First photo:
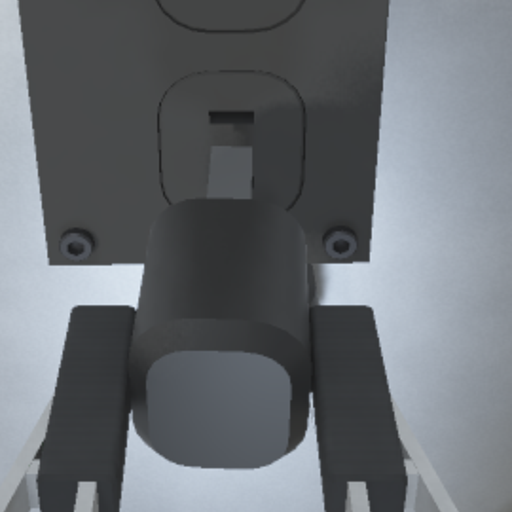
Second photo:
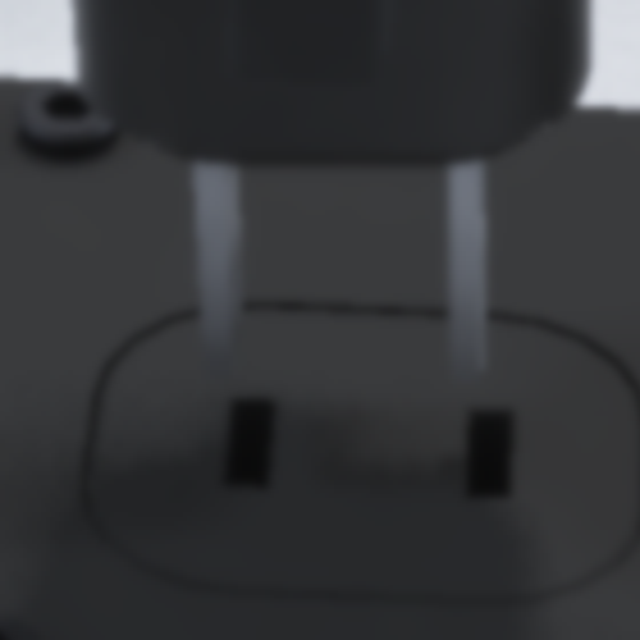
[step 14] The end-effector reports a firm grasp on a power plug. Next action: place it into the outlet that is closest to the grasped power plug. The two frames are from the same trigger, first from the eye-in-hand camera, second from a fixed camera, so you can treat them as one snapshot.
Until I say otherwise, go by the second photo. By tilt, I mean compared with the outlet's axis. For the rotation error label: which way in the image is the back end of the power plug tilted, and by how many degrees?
Left, 3°

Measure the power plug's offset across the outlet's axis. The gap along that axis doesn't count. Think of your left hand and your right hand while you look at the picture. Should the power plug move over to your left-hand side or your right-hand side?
It should move over to the right-hand side.

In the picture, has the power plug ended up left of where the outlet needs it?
Yes

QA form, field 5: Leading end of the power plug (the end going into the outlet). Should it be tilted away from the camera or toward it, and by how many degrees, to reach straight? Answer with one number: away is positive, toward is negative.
3°
